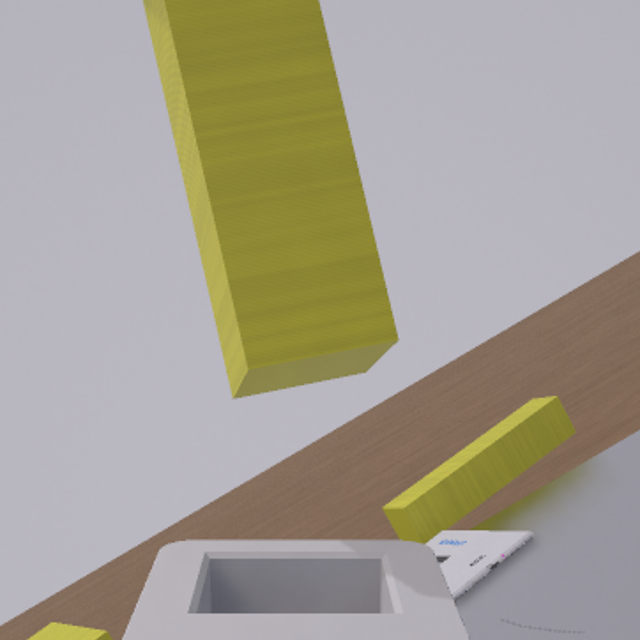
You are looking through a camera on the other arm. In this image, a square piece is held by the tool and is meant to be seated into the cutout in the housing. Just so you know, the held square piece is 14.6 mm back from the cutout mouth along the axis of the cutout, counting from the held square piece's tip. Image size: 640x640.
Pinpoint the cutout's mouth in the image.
(295, 580)
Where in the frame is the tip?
(311, 371)
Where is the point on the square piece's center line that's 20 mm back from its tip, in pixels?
(260, 149)
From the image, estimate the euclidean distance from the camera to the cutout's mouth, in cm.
8.7 cm
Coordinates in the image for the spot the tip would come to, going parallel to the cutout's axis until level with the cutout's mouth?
(310, 534)
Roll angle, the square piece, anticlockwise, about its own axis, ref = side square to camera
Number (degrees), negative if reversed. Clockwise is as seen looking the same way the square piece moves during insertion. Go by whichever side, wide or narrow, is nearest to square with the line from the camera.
12
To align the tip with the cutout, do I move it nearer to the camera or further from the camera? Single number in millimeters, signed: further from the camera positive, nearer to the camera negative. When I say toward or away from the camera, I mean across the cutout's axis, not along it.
-13
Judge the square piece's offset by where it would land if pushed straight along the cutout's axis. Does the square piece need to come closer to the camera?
Yes.
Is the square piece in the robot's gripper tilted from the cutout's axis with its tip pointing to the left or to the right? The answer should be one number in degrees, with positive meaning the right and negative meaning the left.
13
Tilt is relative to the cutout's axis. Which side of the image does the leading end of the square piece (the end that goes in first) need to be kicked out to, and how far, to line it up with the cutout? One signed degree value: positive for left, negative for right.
13°
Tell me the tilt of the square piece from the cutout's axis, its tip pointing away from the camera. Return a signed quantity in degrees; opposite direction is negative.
-18
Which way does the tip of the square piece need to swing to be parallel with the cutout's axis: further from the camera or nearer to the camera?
Further
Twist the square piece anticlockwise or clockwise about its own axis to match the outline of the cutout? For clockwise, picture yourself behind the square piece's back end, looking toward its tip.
Clockwise
